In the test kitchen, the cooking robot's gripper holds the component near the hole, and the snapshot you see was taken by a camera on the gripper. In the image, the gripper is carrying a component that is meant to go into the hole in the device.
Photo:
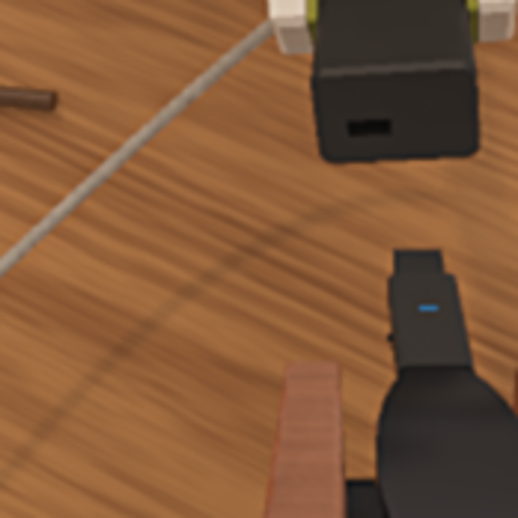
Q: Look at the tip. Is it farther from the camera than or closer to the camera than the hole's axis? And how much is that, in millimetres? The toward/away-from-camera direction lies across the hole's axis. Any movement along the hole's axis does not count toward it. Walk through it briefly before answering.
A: Tip at [416, 256], hole at [369, 127]
Gap along the axis ≈ 20.9 mm
Pushed straight in, it lands at [412, 159]
Its miss has a component of 31.8 px farther from the camera
Scale that way ≈ 5.69 px/mm
Offset = 31.8 / 5.69 = 5.6 mm
Answer: 5.6 mm farther

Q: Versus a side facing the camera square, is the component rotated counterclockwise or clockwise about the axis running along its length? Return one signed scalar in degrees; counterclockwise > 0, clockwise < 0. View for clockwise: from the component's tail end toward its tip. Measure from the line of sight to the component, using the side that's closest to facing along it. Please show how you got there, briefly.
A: Across its tip, its midline runs from [392, 256] to [440, 256]
Square to the camera, that would run from [392, 259] to [440, 253]
So it's rolled about 9° clockwise
Answer: -9

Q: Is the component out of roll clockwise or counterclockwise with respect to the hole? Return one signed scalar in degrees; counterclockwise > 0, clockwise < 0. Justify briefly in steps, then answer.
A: Across its tip, its midline runs from [392, 256] to [440, 256]
Matched to the hole, that would run from [392, 258] to [440, 254]
So it's rolled about 6° clockwise
Answer: -6

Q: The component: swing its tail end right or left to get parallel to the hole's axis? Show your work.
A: Tip at [416, 256]
30 mm back along its center line: [446, 446]
If it were straight, that would be at [424, 452]
The difference has a component of 21.2 px right
At about 9.93 px/mm, that's 21.2 / 9.93 = 2.1 mm
Its tail end leans asin(2.1 / 30) = 4° that way, so its tip points left
Answer: Left

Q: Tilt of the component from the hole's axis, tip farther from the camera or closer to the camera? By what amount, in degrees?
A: 2° farther

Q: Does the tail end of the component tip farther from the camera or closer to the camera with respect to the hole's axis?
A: Closer

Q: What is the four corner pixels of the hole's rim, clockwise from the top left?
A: [346, 120], [390, 118], [392, 134], [348, 137]

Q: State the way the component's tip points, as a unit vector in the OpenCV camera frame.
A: [0.04, -0.45, 0.89]
